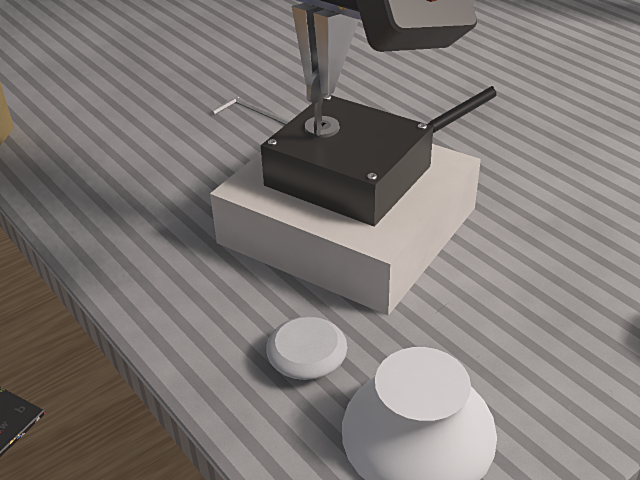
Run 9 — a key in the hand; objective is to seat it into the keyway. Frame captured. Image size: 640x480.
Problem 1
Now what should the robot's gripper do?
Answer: Swing the key's rear end 3.1° to the left and 9.3° further from the camera, pivoting on its lower end. Turn it 4.7° anticlockwise, as seen from its rear end. Move the key 2.8 mm to the right and 12.1 mm further from the camera. Then push it straight in.
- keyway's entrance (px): (321, 124)
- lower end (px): (317, 134)
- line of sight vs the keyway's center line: 58.1°
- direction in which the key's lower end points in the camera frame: [-0.03, 0.65, 0.76]
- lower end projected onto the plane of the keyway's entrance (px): (317, 135)
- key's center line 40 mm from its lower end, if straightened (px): (316, 79)
